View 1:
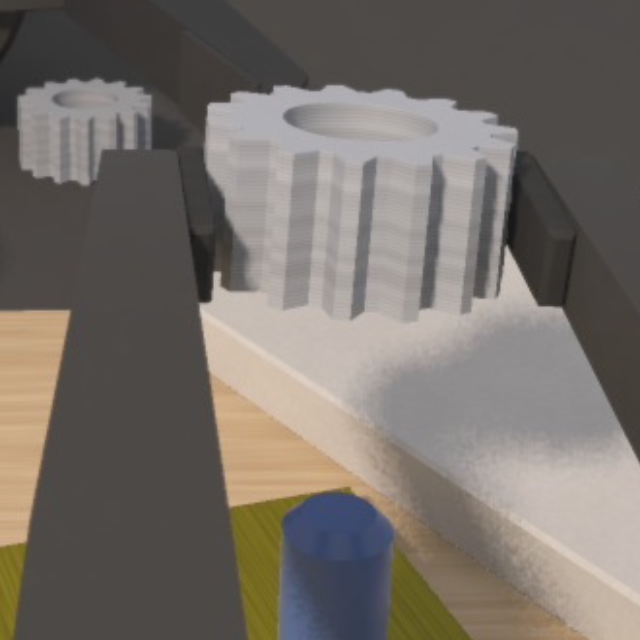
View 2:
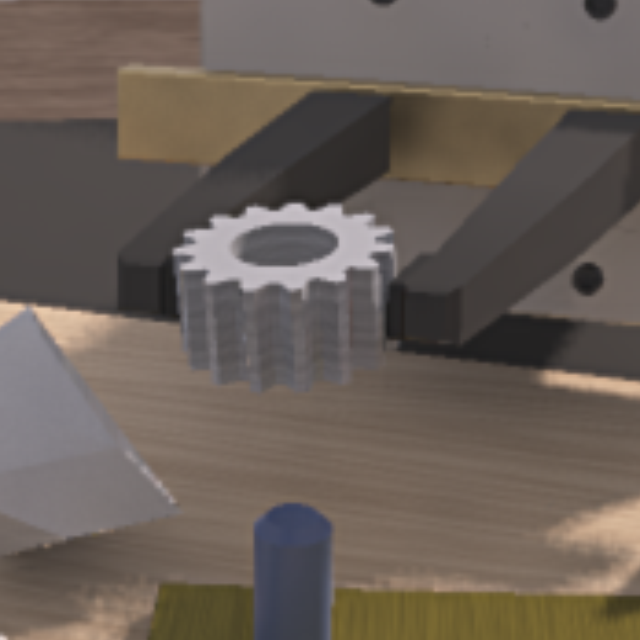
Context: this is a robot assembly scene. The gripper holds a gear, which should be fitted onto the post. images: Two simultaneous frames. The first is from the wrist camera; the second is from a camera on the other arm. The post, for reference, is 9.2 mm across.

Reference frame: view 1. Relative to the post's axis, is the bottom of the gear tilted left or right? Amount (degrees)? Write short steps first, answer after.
Bottom at (348, 265)
10 mm back along its center line: (358, 143)
If it were straight, that would be at (354, 146)
The difference has a component of 4.2 px right
At about 13.15 px/mm, that's 4.2 / 13.15 = 0.3 mm
Its back end leans asin(0.3 / 10) = 2° that way, so its bottom points left
Final answer: Left, 2°
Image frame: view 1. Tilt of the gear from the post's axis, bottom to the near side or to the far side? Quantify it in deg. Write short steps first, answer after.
If it were straight, the gear would be seen about 66° from end-on
It's seen about 71° from end-on
Its back end leans 71 - 66 = 5° to the far side, so its bottom points to the near side
Final answer: Near side, 5°
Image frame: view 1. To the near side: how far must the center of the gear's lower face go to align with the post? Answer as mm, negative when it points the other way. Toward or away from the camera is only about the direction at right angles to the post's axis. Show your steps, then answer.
View 1: bottom at (348, 265), post at (338, 512)
View 2: bottom at (290, 343), post at (293, 515)
Let g be the gap along the axis, d the offset away from view 1's camera, and s the offset to the right in view 1
s ≈ -0.1 mm
In view 1 it looks 18.8 mm out along the axis: 0.84 g + 0.54 d = 18.8
In view 2 it looks 18.8 mm out along the axis: 0.89 g - 0.41 d + 0.22 s = 18.8
Solving: g = 21.7 mm, d = 1.1 mm
Final answer: +1.1
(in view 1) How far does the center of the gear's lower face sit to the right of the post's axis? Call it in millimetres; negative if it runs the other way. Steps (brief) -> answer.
Bottom at (348, 265), post at (338, 512)
Gap along the axis ≈ 21.7 mm
Pushed straight on, it lands at (336, 505)
Its miss has a component of 1.8 px left
Scale that way ≈ 12.21 px/mm
Offset = 1.8 / 12.21 = 0.1 mm
Final answer: -0.1
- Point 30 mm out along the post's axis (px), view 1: (354, 171)
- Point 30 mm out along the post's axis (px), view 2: (294, 269)
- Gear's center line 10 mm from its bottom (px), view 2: (285, 259)
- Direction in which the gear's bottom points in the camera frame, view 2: [0.04, 0.90, 0.43]
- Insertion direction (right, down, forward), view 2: [-0.02, 0.93, 0.37]
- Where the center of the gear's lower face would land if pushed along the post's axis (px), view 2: (289, 519)
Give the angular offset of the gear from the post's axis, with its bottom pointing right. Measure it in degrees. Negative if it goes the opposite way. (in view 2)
+4
